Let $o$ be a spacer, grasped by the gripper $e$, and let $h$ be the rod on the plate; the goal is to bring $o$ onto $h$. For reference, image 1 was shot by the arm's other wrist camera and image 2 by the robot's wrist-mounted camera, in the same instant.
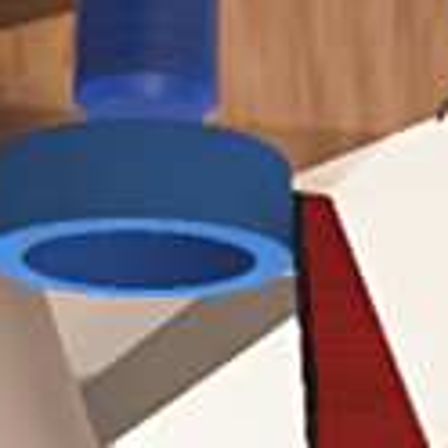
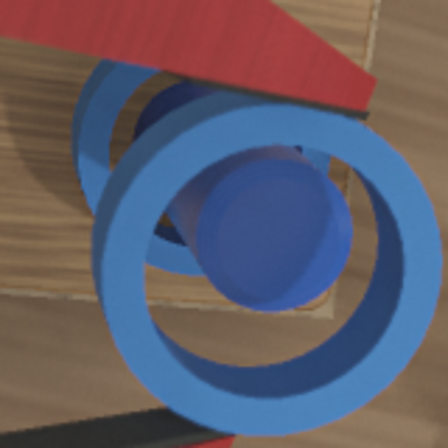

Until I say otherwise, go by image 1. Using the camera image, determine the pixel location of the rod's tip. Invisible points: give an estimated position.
(145, 116)
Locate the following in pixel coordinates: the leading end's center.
(140, 170)
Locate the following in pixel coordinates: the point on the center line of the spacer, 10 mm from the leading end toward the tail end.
(139, 252)
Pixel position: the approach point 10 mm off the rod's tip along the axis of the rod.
(144, 194)
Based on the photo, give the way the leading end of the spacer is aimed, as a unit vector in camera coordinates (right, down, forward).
[0.00, -0.93, 0.37]
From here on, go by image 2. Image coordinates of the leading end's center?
(256, 247)
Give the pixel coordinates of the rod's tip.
(278, 240)
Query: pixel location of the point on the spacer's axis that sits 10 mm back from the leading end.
(275, 271)
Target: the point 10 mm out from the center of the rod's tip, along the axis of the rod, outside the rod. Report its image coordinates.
(297, 262)
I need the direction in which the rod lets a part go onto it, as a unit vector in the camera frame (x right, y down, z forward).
[-0.34, -0.26, 0.90]
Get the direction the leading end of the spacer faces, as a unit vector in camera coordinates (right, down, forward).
[-0.34, -0.26, 0.90]
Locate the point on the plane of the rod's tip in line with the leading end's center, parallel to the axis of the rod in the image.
(242, 229)
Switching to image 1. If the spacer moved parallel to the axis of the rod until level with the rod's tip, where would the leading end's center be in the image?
(142, 103)
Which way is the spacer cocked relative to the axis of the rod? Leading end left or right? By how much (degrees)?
0.2 degrees left
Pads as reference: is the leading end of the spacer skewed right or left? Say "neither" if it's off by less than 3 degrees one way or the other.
neither
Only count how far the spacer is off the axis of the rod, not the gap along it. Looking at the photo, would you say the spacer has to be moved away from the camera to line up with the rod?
Yes
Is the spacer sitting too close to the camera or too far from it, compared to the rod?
Too close
